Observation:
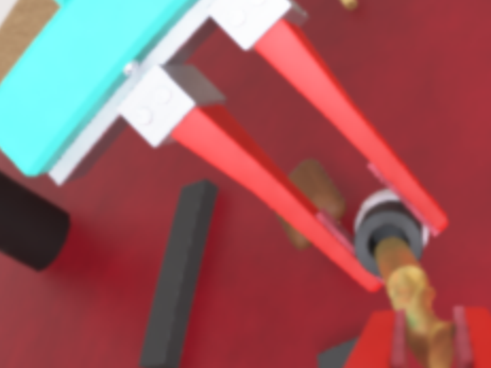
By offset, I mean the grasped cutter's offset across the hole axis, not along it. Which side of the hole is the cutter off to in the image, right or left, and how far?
Right, 1.3 mm
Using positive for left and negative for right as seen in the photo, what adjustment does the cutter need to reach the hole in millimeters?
+1.3 mm
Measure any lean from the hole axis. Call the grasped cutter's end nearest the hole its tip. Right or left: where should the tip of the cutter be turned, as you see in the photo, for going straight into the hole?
right
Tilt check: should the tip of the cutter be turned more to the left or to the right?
right
